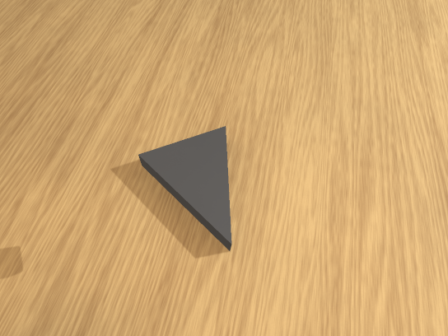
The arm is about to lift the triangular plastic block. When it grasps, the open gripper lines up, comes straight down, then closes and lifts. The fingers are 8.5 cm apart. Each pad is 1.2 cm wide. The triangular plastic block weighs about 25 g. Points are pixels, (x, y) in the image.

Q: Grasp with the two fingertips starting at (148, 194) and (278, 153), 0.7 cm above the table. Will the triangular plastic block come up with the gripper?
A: Yes.
